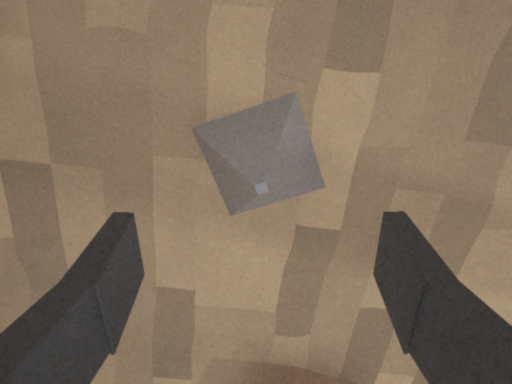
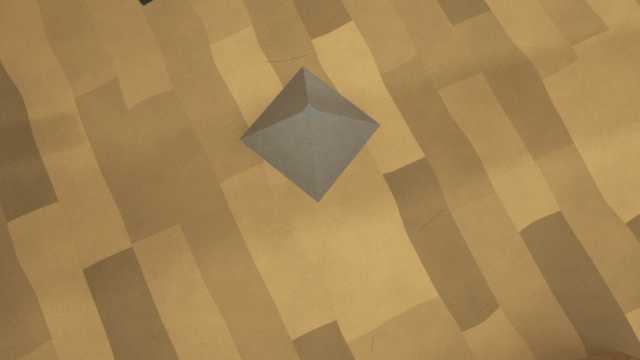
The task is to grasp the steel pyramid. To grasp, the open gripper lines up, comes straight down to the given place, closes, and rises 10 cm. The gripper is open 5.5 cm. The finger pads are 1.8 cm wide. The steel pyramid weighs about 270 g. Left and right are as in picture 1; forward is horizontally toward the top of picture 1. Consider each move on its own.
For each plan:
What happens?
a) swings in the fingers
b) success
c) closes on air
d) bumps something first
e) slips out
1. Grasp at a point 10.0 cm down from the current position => e
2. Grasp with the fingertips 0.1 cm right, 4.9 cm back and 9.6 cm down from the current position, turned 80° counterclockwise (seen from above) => d
